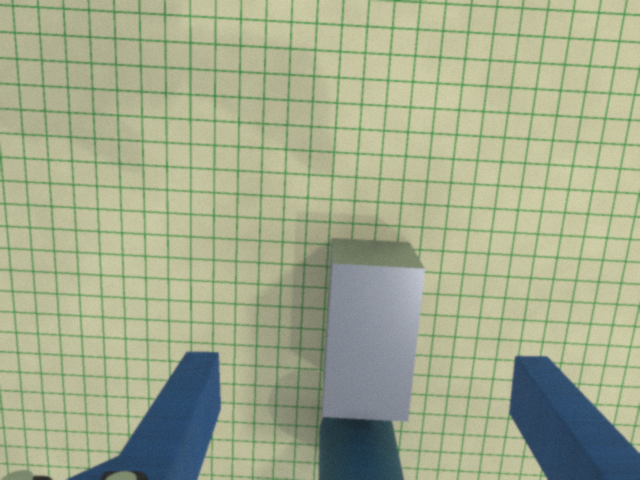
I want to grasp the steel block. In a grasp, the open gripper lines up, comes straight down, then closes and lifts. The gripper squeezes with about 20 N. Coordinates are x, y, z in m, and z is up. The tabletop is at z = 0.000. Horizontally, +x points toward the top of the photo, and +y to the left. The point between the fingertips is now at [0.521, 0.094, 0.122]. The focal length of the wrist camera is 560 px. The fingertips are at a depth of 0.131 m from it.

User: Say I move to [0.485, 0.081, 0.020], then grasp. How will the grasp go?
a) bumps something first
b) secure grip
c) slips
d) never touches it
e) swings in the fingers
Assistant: b

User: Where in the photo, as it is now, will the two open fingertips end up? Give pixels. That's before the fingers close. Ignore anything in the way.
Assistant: [298, 338] and [458, 340]

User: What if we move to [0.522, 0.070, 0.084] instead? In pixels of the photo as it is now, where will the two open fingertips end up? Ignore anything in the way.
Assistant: [323, 314] and [551, 316]

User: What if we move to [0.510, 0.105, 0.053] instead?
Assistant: [226, 312] and [416, 315]

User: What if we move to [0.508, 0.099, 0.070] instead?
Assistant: [236, 338] and [442, 341]

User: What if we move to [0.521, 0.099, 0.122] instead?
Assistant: [197, 381] and [489, 385]

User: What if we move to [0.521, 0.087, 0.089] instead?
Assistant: [267, 324] and [500, 326]

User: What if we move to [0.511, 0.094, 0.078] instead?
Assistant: [247, 340] and [463, 343]
